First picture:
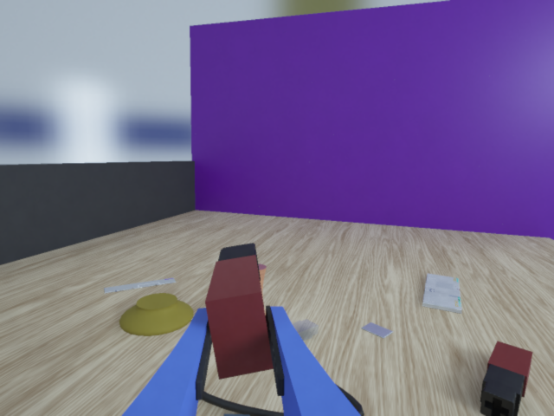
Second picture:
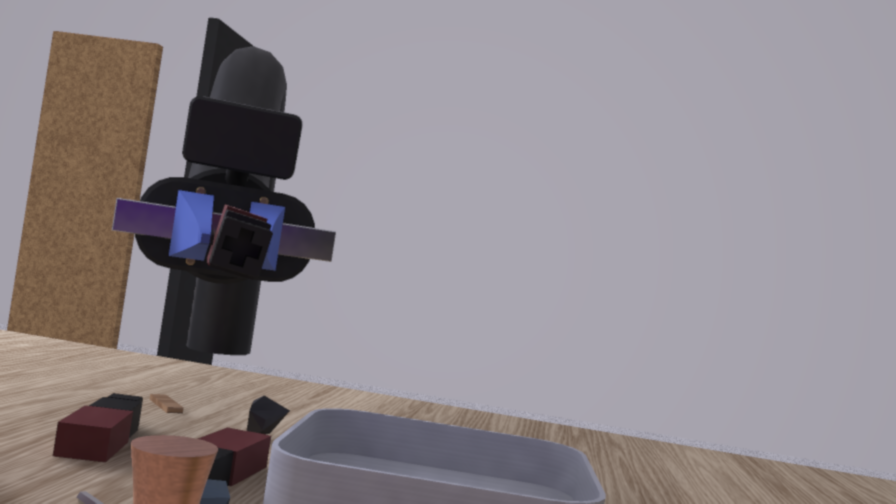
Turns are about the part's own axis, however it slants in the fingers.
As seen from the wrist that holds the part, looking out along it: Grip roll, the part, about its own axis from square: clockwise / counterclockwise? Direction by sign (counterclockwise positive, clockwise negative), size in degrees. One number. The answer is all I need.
+9
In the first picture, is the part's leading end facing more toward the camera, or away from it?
away
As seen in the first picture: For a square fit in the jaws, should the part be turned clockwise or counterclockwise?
clockwise
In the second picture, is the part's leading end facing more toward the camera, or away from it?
toward
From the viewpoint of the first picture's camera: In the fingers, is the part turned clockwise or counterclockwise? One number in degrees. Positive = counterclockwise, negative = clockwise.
+9
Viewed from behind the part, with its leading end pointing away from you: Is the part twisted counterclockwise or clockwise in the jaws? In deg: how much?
9° counterclockwise
